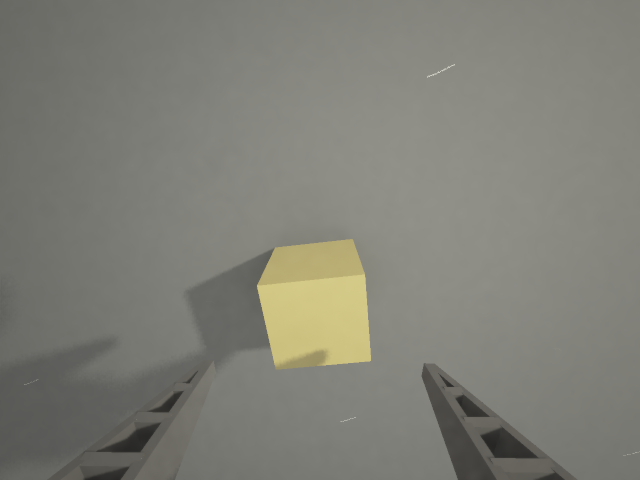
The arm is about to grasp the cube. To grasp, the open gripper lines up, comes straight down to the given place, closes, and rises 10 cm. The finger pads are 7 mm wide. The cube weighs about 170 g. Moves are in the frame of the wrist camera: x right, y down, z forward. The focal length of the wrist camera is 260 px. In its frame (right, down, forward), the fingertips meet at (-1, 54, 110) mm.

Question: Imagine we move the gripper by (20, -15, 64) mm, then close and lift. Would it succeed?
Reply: No.

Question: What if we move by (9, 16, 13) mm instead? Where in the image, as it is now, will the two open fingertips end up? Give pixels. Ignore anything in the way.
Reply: (244, 386) and (429, 388)

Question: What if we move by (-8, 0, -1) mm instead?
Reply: (195, 367) and (404, 370)

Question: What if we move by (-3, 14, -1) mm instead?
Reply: (206, 402) and (416, 405)

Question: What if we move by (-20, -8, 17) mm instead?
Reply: (187, 333) and (367, 336)
